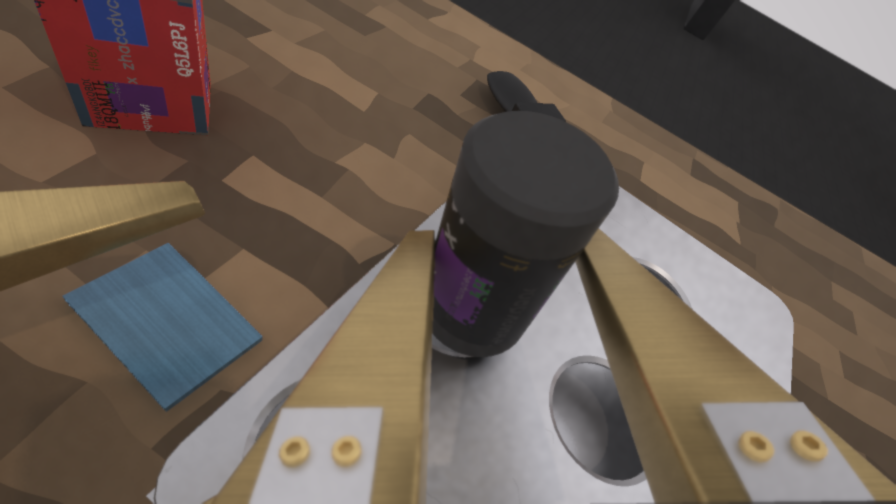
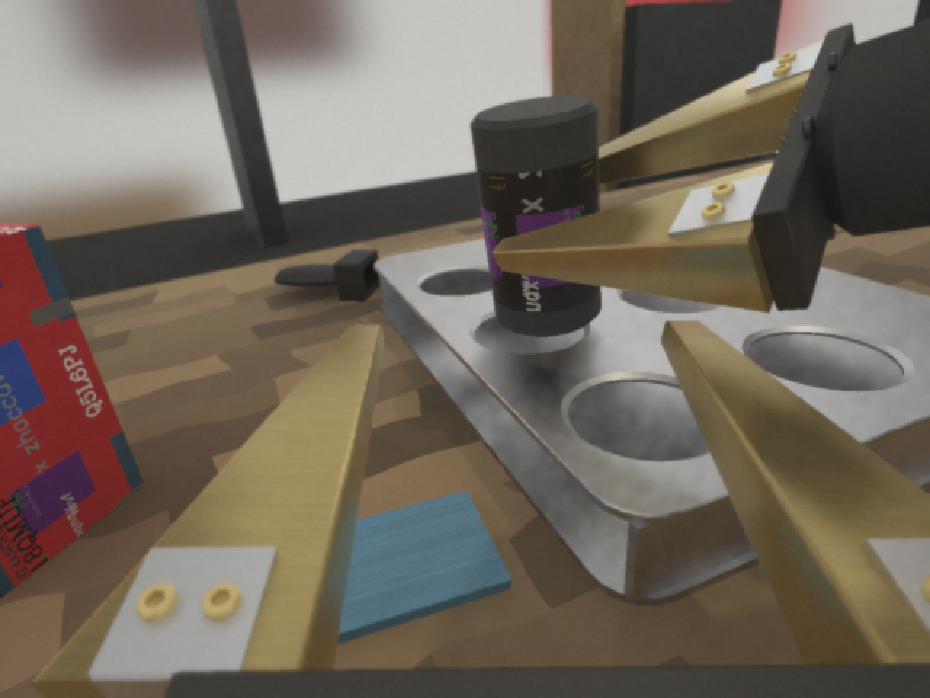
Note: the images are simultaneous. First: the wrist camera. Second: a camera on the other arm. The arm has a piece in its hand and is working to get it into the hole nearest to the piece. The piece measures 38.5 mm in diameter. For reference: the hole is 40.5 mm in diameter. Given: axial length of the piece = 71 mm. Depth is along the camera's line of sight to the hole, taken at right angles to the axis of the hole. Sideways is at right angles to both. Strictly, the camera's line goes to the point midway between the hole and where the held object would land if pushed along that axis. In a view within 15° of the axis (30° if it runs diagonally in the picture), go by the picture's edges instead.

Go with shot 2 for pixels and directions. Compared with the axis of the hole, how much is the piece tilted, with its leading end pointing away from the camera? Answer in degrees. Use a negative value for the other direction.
+6

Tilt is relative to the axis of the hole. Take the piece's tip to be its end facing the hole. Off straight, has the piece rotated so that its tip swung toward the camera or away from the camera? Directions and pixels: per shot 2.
Away from the camera

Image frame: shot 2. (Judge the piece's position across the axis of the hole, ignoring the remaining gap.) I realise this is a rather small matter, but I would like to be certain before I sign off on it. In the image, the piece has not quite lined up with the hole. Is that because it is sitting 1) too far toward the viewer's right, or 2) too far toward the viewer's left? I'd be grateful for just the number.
1

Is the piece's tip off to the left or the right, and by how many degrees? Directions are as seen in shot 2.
The right, 3°

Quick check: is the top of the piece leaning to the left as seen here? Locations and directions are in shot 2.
Yes.

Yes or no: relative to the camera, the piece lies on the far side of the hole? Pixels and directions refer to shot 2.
Yes

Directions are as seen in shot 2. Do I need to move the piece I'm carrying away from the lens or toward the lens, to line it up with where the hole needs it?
I need to move it toward the lens.
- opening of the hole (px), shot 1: [456, 300]
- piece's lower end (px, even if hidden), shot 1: [473, 308]
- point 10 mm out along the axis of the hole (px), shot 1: [465, 285]
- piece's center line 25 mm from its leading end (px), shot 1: [492, 268]
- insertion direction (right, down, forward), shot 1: [-0.32, 0.58, 0.75]
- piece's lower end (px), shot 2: [547, 312]
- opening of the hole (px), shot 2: [528, 327]
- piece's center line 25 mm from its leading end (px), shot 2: [542, 249]
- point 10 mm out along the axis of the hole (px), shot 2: [528, 302]
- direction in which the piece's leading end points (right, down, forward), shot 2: [0.15, 0.84, 0.52]
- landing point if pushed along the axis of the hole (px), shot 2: [547, 325]
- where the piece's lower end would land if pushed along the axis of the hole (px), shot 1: [468, 315]

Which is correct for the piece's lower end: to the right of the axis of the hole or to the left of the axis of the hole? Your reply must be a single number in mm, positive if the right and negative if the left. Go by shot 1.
+6.6
